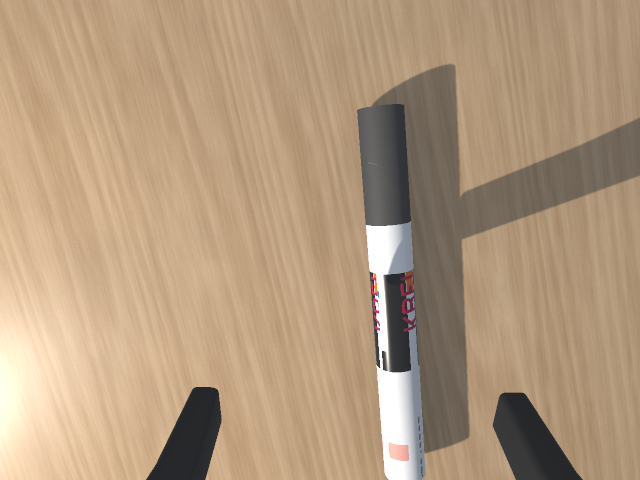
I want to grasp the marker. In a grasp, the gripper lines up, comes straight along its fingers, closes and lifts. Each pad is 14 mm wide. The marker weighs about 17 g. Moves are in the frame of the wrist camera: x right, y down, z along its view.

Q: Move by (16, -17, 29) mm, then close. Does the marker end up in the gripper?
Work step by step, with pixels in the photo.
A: Open fingertips: (286, 324) and (509, 328)
Their height above the table: 23 mm
Way in: clear.
Between the pads: nothing. They close 5 mm short of it.
Answer: No.
